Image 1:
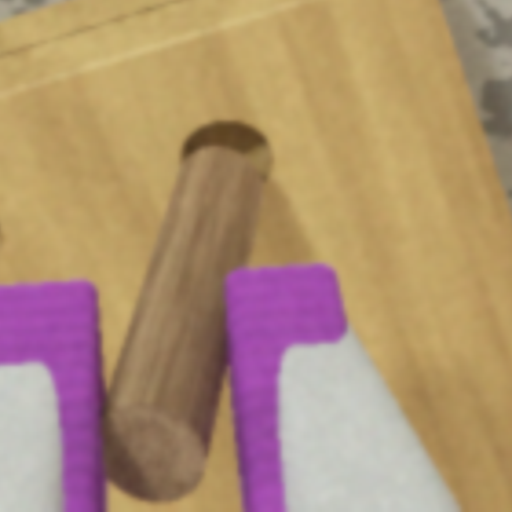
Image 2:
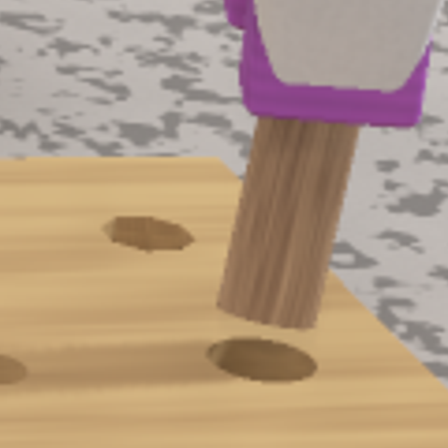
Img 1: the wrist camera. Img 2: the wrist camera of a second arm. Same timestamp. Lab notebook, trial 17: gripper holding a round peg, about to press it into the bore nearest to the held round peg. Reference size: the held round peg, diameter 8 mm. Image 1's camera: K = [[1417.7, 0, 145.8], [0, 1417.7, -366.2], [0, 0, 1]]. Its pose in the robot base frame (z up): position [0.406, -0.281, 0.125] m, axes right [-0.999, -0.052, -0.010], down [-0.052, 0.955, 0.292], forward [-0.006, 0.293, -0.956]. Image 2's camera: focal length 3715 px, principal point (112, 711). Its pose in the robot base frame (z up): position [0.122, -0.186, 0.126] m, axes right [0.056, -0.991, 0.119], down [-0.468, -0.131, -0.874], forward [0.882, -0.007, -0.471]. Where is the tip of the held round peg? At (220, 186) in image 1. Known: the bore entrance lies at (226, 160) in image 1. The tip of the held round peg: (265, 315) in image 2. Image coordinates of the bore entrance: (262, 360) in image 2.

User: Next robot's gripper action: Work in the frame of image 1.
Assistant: Swing the round peg's back end 11° right and 6° farther from the camera, pivoting on its leading end. Shift the round peg 0.07 cm right. Then slide it straight in.
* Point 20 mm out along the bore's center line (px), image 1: (237, 323)
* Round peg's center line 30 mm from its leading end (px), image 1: (154, 432)
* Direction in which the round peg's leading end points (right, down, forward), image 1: [0.20, -0.20, 0.96]
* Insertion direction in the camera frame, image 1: [0.01, -0.29, 0.96]
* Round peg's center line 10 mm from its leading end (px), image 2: (293, 192)
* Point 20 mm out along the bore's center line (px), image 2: (297, 120)
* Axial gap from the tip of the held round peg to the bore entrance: 0.35 cm
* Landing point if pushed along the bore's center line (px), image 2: (259, 356)
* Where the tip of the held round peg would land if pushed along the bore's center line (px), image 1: (218, 161)
